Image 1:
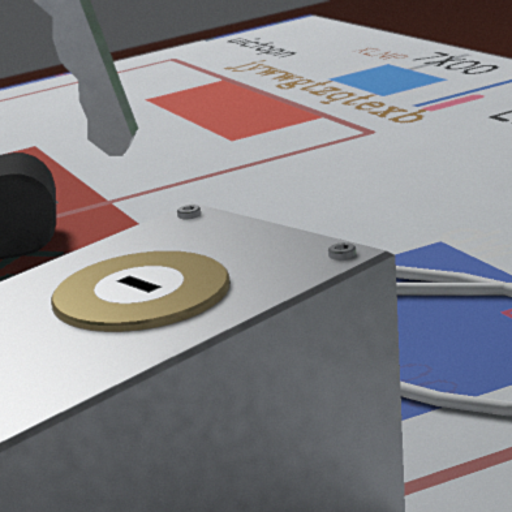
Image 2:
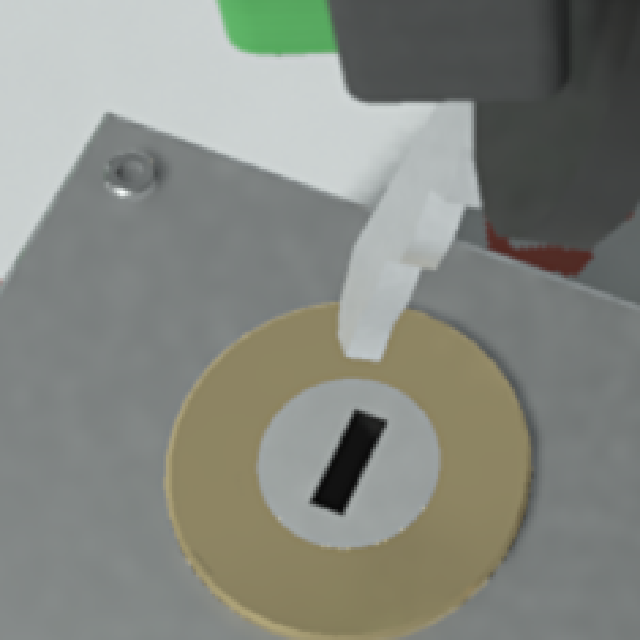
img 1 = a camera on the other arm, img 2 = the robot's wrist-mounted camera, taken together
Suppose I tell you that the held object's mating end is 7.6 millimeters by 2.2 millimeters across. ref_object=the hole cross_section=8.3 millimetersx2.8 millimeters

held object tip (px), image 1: [119, 151]
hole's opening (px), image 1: [138, 284]
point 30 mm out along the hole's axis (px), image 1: [109, 88]
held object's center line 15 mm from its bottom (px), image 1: [82, 59]
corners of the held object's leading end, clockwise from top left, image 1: [116, 147], [129, 146], [123, 155], [109, 156]
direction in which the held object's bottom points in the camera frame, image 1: [0.36, 0.71, 0.60]
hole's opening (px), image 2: [349, 461]
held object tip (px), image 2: [355, 321]
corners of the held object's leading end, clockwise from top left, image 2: [340, 303], [372, 308], [370, 340], [338, 335]
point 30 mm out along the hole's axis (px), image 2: [316, 276]
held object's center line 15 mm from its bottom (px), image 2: [416, 225]
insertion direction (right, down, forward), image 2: [-0.05, 0.46, 0.89]
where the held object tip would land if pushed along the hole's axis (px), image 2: [373, 447]
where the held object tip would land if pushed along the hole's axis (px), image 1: [139, 289]

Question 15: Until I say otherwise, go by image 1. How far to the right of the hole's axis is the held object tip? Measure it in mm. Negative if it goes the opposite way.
0.1

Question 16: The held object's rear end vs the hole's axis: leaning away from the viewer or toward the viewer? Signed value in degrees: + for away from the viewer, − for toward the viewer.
-13.1

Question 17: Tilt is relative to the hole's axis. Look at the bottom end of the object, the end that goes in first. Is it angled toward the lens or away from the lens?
away

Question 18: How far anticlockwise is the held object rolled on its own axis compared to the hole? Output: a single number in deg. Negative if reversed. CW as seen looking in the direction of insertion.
21.2

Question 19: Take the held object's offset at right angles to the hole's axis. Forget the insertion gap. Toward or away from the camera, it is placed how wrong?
Too much toward the camera

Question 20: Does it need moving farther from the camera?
Yes.

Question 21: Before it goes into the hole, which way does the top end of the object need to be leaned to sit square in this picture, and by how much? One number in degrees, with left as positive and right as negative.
-11.7°

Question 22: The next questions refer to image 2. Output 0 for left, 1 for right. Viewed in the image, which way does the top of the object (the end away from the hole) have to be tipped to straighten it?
0

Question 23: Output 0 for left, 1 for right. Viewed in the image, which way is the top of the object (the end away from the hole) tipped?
1

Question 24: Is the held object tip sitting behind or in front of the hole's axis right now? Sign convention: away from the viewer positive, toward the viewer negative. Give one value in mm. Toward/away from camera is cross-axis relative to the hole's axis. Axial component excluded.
0.8
